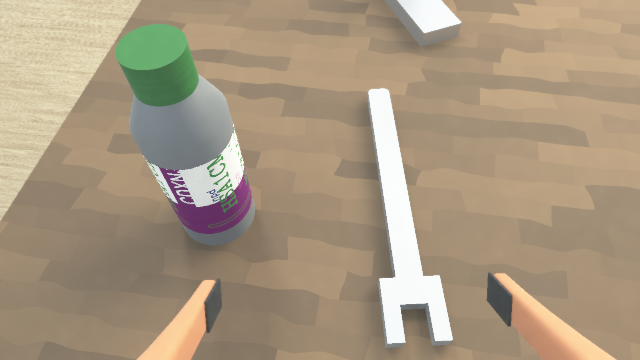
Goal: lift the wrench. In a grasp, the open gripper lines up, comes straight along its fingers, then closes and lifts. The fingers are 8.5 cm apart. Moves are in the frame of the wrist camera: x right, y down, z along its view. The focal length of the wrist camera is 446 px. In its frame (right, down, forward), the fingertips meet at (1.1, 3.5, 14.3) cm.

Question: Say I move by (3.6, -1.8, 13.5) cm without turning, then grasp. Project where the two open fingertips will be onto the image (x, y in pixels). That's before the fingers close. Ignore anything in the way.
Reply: (327, 208) and (463, 205)

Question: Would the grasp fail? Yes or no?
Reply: No
